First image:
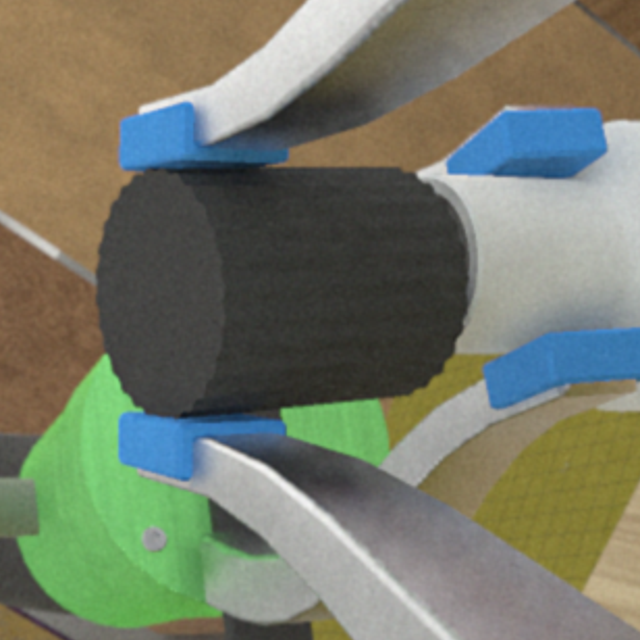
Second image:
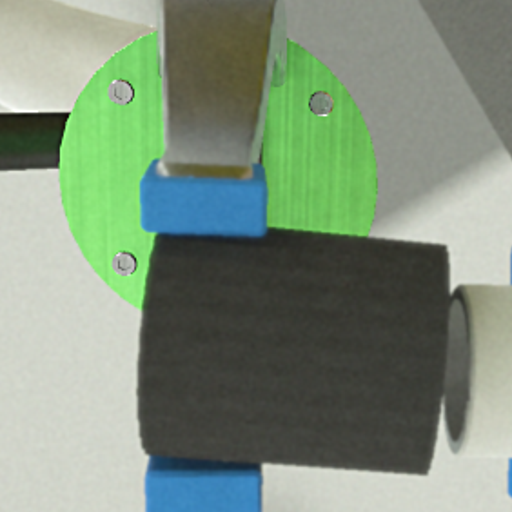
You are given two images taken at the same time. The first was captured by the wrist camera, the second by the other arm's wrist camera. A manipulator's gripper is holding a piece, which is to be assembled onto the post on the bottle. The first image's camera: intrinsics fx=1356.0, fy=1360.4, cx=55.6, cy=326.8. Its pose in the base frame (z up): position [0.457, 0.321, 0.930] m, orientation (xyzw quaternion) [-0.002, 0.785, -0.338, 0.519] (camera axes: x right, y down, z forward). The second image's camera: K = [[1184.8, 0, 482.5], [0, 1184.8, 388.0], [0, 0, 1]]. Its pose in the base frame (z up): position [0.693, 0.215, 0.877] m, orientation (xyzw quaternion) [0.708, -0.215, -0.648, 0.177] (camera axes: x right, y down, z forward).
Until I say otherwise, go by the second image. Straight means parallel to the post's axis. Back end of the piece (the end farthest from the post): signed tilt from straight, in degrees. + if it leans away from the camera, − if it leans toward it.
4°
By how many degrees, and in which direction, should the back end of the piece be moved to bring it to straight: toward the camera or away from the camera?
4°, toward the camera
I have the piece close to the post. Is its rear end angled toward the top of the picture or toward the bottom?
Top
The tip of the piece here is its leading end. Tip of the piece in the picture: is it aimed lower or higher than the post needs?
lower
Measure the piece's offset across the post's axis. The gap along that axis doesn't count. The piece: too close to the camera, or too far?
Too close
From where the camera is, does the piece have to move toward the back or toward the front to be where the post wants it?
back
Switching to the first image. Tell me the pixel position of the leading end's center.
(386, 282)
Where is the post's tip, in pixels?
(422, 264)
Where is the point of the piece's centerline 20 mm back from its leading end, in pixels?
(237, 290)
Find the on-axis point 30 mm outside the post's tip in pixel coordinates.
(178, 261)
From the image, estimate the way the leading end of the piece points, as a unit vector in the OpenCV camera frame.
[0.89, -0.06, 0.44]
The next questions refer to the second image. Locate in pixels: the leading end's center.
(435, 360)
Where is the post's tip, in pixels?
(455, 370)
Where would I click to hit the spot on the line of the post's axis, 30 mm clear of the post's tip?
(184, 367)
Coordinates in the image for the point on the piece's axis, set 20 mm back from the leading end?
(253, 344)
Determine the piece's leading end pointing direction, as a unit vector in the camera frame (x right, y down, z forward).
[0.99, 0.08, 0.13]
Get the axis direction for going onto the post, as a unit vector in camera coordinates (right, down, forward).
[0.98, 0.01, 0.20]
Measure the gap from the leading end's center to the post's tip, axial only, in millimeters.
3 mm
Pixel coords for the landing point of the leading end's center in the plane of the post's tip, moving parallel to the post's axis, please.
(460, 360)
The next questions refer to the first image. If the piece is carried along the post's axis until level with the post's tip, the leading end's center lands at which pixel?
(407, 282)
